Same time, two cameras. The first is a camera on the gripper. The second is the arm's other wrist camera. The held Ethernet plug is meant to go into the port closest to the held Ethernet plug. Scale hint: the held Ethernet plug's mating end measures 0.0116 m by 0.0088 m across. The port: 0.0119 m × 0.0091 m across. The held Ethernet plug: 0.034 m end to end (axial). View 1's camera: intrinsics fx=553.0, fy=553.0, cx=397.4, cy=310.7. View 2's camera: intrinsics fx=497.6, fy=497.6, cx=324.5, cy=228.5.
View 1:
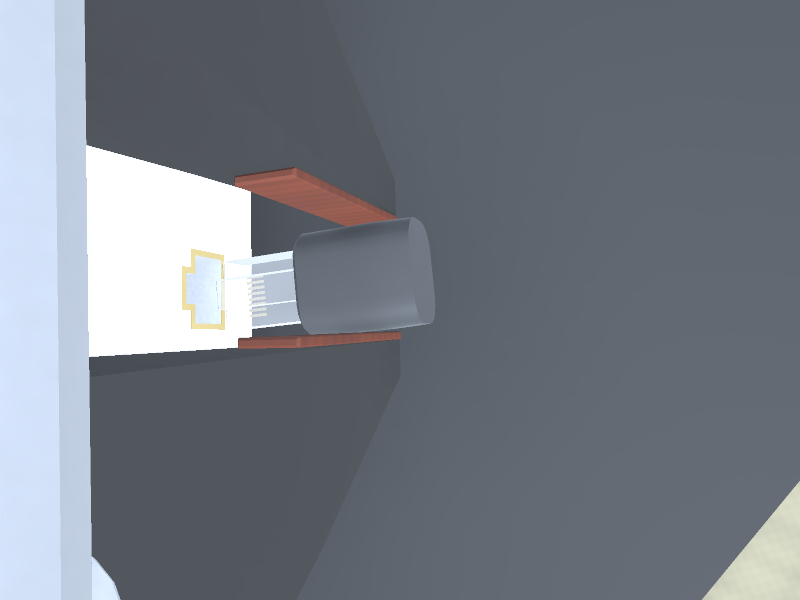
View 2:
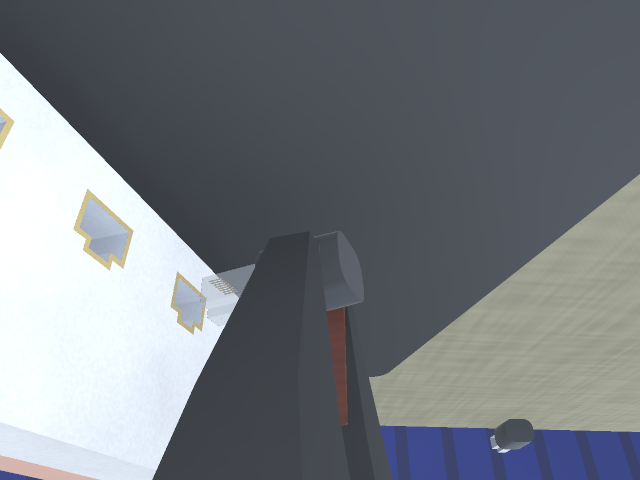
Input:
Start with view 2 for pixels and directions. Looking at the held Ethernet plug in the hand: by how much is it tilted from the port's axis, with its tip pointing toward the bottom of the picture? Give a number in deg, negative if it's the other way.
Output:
5
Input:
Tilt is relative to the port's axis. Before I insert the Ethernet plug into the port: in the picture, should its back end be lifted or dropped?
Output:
Dropped
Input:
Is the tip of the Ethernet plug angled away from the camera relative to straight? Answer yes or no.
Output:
yes
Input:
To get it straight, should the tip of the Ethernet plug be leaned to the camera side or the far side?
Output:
Lean it 2° to the camera side.
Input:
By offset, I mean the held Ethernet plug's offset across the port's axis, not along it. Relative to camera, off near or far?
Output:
Far
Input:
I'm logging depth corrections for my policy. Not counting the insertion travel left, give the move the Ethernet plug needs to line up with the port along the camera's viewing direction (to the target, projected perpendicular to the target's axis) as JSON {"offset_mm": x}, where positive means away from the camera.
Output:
{"offset_mm": -1.2}
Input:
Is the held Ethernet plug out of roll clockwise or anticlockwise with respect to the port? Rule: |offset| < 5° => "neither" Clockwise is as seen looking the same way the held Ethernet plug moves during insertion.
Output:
neither
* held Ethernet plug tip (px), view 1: (235,296)
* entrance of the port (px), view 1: (208,290)
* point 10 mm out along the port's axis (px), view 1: (255,287)
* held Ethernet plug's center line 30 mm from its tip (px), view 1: (397,274)
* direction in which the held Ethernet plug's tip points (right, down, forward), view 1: [-0.95, 0.11, 0.30]
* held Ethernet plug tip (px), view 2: (214,301)
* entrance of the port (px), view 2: (189,302)
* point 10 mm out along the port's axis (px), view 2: (228,296)
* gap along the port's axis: 5.7 mm
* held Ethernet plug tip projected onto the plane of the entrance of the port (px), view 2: (192,304)
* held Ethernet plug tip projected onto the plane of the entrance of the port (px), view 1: (208,298)
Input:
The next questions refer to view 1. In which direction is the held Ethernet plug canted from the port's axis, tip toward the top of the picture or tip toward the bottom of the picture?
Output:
down
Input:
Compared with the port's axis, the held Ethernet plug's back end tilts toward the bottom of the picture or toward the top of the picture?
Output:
up
